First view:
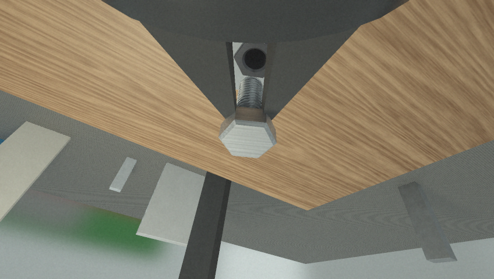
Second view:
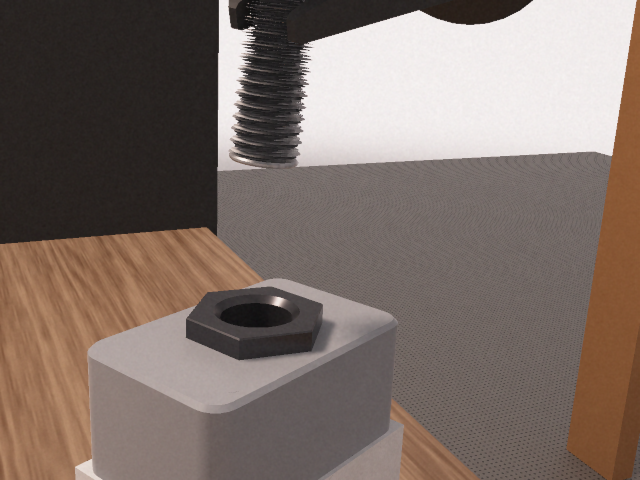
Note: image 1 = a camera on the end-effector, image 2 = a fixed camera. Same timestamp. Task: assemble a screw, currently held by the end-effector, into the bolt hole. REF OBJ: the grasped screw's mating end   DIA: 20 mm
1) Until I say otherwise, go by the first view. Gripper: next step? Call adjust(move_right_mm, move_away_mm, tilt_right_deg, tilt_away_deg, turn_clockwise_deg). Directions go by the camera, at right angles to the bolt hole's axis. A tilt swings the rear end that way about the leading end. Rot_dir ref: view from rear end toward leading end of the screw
adjust(0.1, 1.3, -3, 5, 0)
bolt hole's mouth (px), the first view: (255, 60)
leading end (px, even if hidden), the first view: (250, 86)
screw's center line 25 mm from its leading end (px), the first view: (249, 104)
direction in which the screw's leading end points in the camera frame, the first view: [0.05, -0.71, 0.70]
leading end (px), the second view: (263, 161)
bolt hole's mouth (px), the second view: (256, 310)
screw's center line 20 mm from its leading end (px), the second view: (272, 88)
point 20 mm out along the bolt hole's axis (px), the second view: (258, 244)
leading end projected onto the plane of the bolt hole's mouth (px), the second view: (259, 308)
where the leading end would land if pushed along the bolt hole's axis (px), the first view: (255, 59)
